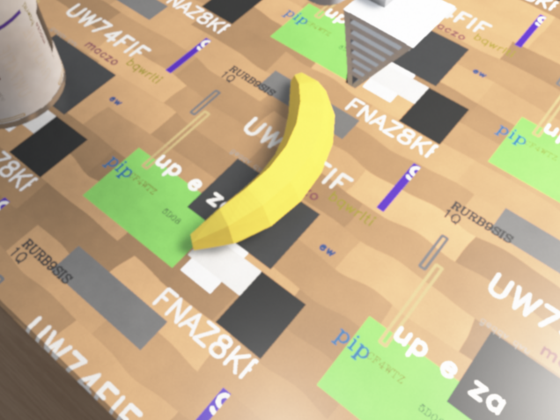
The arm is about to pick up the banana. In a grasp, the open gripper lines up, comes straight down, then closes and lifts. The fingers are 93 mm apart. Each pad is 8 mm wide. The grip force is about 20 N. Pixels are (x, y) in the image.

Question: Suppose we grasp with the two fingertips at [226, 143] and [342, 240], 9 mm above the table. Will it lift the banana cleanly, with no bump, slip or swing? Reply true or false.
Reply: true
